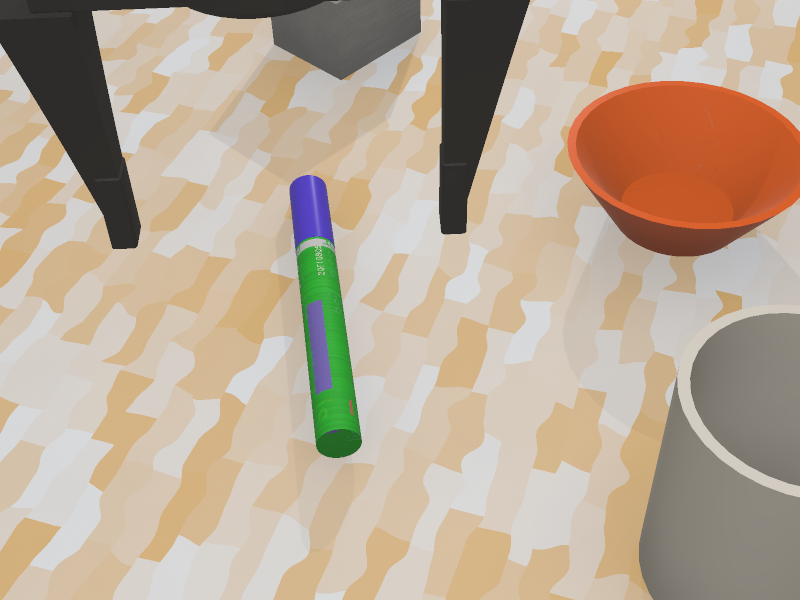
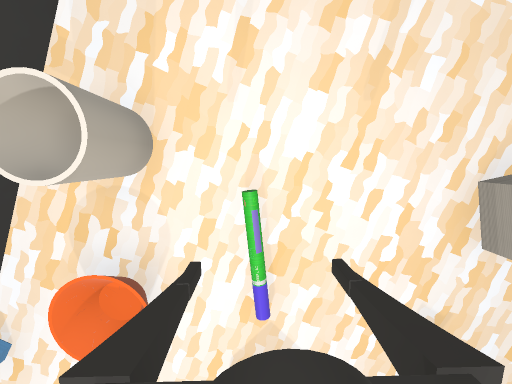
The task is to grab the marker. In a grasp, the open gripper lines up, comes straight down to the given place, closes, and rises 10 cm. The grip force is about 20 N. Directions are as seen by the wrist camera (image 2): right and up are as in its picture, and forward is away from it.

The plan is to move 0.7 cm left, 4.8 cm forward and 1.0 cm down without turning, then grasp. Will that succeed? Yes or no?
No

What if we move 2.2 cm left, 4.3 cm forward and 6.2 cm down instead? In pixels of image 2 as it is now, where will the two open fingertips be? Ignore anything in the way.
[191, 313] and [294, 311]

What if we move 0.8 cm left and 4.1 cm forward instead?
[203, 253] and [308, 251]
